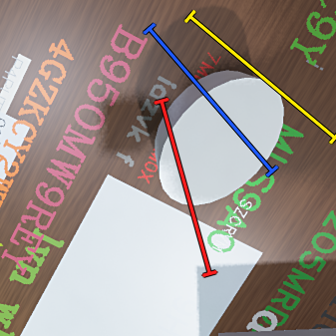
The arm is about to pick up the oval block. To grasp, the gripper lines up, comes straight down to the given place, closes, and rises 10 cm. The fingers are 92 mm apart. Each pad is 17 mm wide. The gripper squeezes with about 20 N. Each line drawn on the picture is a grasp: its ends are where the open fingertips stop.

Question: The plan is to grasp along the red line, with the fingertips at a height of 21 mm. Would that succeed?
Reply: No.
